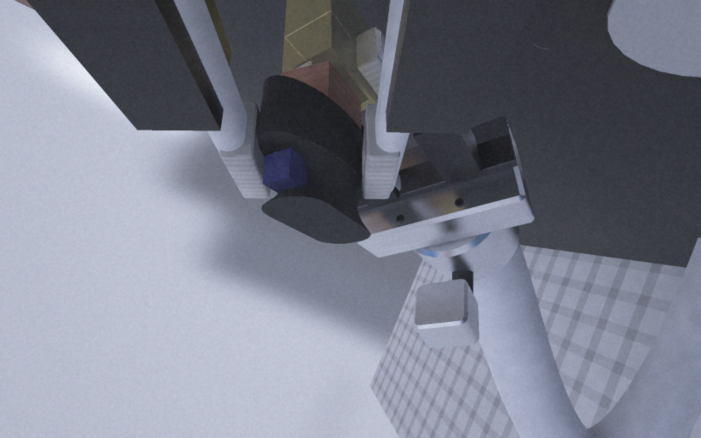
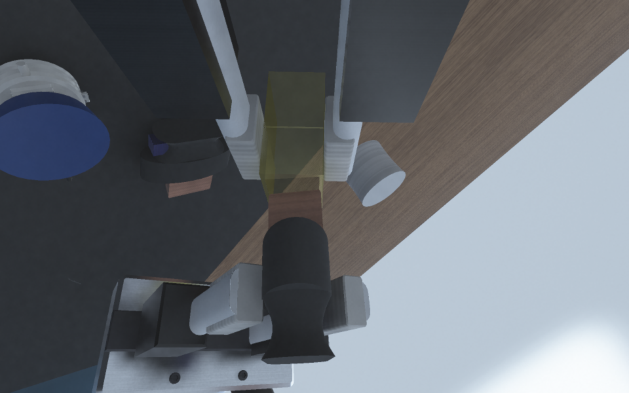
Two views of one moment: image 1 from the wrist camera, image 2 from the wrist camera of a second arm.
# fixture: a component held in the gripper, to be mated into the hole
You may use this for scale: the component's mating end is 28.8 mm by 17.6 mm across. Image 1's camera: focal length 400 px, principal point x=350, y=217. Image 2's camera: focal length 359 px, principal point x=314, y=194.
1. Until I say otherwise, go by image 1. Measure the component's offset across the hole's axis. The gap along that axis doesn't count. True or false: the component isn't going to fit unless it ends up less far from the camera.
False
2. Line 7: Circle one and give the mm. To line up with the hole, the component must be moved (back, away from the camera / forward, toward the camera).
Back, away from the camera, 3.9 mm
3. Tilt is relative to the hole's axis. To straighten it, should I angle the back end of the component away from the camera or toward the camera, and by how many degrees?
Toward the camera, 5 degrees
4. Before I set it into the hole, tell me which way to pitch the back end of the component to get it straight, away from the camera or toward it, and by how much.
Toward the camera by 5°
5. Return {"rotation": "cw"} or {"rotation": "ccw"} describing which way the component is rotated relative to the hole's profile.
{"rotation": "cw"}
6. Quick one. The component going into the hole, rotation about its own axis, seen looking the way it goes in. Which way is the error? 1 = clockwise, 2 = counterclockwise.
1
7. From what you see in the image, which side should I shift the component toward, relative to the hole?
The right
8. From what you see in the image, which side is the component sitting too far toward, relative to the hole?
The left
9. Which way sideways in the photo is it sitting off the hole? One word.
left
